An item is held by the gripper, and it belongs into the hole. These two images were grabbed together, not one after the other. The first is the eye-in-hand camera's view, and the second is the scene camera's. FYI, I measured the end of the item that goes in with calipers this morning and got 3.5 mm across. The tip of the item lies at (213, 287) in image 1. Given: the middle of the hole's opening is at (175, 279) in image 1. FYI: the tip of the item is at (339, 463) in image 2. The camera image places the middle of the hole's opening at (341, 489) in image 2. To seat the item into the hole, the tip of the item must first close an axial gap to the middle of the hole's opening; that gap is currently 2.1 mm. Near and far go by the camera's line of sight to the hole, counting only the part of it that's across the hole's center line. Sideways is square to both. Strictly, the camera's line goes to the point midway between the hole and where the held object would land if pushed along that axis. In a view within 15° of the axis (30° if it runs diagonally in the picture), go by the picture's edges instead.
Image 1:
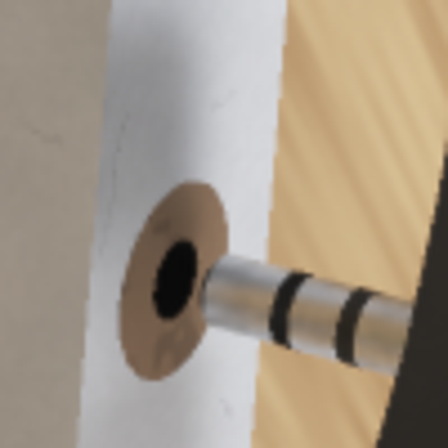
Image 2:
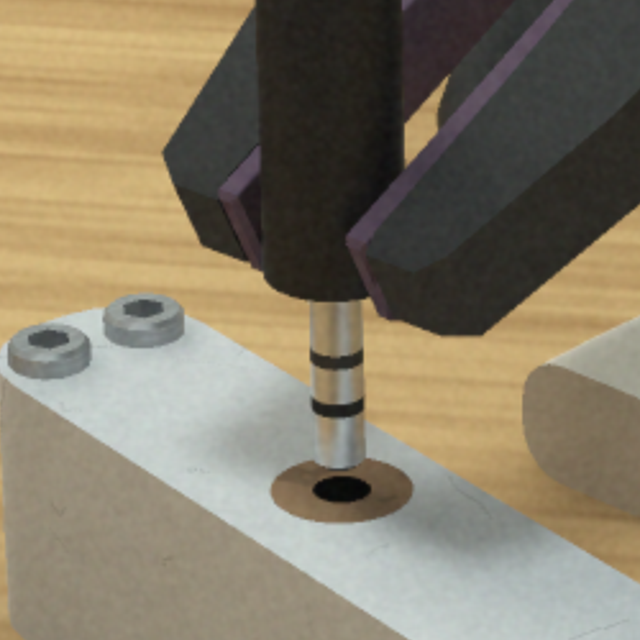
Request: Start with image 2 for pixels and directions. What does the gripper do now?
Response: It's lined up and straight, so push it straight in.
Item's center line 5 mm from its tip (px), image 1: (303, 312)
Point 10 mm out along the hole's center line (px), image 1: (356, 326)
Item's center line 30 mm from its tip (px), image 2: (329, 44)
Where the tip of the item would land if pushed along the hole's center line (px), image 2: (340, 490)
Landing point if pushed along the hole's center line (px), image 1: (177, 278)
